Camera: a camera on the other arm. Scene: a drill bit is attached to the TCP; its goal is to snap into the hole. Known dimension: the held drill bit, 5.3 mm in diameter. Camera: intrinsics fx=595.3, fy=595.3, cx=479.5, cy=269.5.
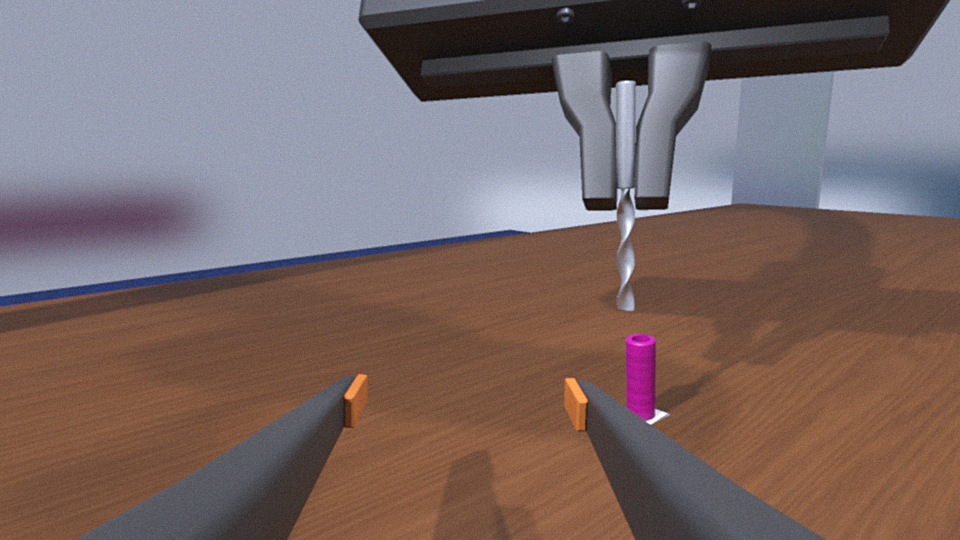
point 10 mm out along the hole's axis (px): (640,308)
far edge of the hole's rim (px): (640,335)
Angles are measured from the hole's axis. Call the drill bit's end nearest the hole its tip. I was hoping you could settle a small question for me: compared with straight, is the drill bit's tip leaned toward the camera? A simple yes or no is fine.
Yes
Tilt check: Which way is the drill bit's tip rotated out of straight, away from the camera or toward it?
The tip is rotated 4° toward the camera.
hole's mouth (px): (640,338)
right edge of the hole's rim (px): (650,338)
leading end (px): (625,309)
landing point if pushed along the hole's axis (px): (625,347)
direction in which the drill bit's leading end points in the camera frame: [0.05, 0.98, 0.20]
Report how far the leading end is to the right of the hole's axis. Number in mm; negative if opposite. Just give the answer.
-4.5
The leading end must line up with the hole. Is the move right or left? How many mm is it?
right, 4.5 mm
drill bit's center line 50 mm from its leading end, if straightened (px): (623,139)
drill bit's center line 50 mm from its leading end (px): (625,139)
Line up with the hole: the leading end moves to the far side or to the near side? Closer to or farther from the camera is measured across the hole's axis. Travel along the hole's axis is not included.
far side
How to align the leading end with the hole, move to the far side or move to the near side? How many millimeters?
far side, 7.0 mm
